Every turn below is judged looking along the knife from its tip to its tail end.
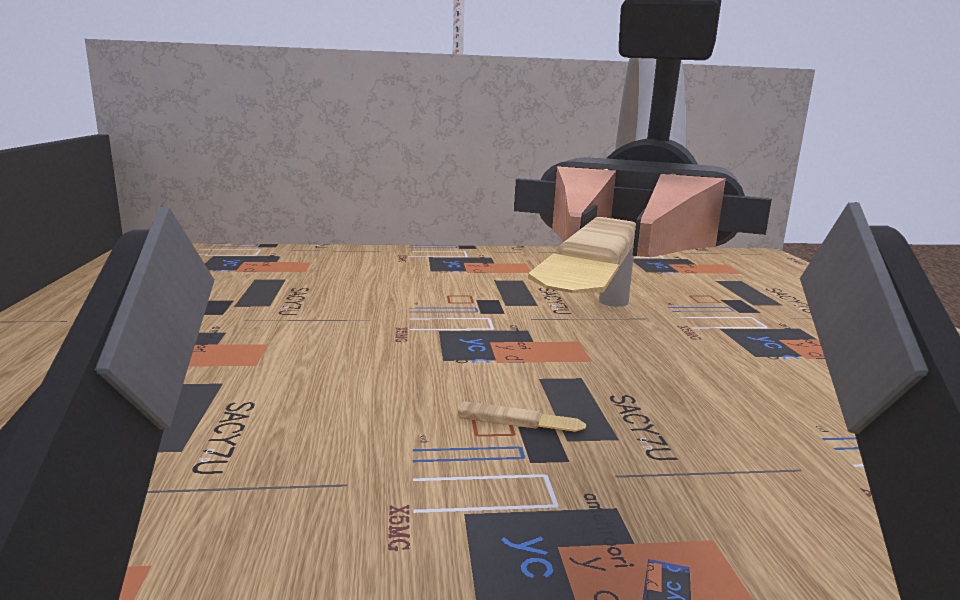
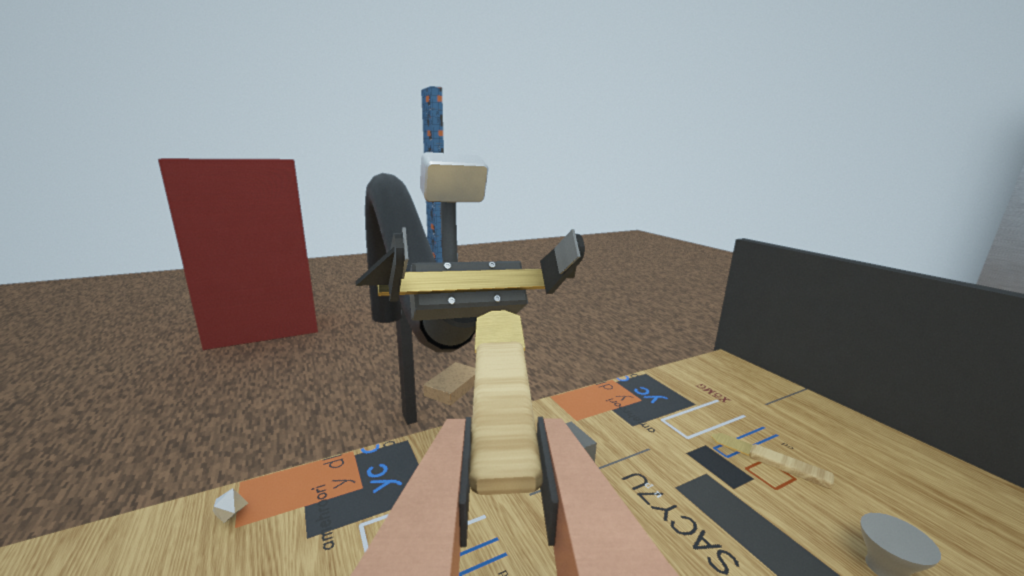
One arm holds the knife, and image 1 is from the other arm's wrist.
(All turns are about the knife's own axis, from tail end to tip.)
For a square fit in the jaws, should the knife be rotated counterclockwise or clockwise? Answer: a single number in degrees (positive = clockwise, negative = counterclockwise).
-3

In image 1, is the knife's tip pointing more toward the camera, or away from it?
Toward

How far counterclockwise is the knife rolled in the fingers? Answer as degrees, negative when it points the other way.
-3
